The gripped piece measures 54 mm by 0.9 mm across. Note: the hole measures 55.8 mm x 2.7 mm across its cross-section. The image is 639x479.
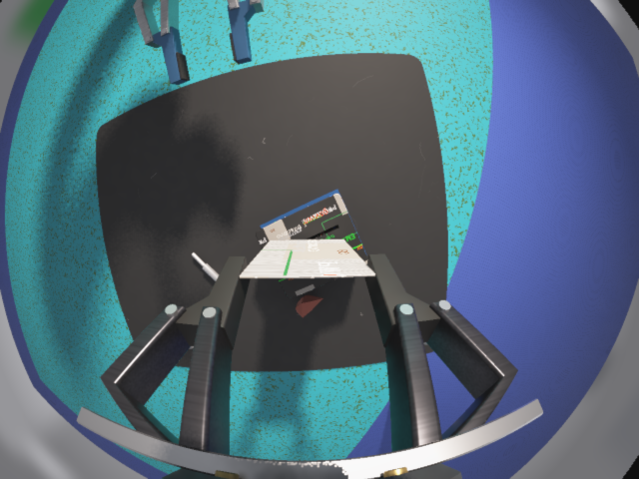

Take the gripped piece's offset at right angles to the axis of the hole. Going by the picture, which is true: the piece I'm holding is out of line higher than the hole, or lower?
higher
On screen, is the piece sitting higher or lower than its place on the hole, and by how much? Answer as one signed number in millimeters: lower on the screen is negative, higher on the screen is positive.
+1.8 mm
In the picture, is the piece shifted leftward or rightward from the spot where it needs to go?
It's shifted rightward.
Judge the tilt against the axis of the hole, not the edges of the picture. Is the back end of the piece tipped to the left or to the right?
right
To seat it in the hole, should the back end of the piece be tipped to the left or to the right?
left
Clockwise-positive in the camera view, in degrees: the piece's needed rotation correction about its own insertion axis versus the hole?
-24.4°
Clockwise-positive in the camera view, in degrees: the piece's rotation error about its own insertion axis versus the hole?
24.4°
